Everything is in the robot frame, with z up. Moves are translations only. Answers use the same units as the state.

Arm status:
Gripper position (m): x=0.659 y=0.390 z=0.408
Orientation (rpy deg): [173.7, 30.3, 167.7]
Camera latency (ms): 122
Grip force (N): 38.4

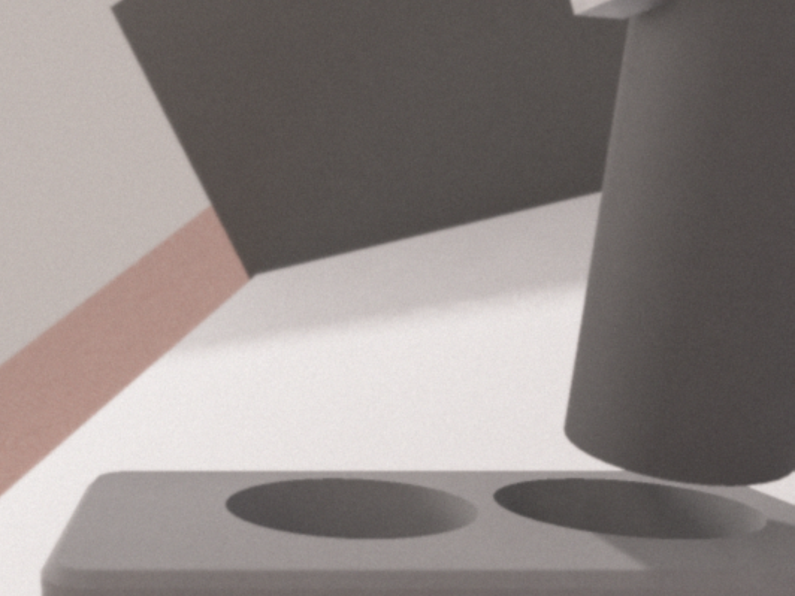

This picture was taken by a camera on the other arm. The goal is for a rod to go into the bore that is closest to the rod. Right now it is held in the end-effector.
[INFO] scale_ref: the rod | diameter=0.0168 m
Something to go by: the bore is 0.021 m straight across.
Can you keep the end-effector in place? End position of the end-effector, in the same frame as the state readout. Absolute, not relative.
x=0.659 y=0.390 z=0.408
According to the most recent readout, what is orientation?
[173.7, 30.3, 167.7]
